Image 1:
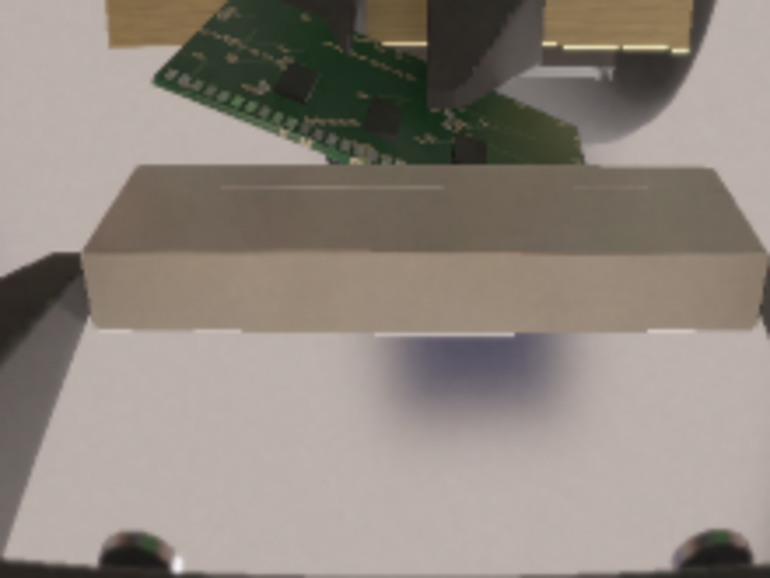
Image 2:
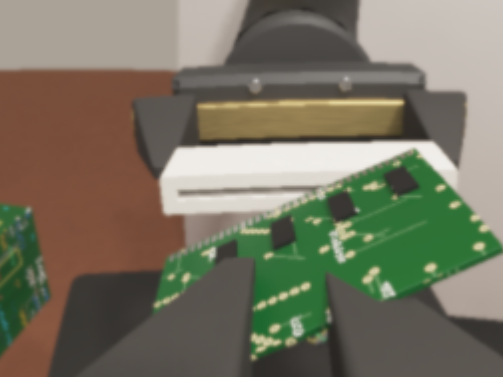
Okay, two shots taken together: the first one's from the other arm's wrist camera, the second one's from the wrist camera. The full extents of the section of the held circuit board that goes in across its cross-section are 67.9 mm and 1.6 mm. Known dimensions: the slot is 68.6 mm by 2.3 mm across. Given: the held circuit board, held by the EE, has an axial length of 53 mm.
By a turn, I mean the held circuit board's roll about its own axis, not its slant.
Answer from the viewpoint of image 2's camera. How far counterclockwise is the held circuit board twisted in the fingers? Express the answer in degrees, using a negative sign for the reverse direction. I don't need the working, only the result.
+23
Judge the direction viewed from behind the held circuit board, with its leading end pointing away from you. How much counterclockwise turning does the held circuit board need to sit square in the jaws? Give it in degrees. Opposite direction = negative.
-23
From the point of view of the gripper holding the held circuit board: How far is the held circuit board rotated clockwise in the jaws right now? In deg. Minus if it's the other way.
-23
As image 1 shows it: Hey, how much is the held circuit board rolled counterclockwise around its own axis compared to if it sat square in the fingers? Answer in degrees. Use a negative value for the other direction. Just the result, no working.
-23
